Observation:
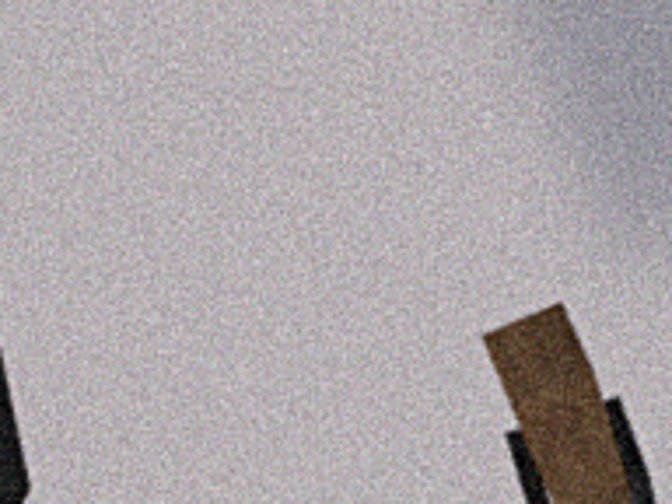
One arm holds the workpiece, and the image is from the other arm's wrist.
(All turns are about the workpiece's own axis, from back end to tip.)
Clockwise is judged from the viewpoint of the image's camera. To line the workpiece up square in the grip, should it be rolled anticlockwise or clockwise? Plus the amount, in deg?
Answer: Clockwise, 5°
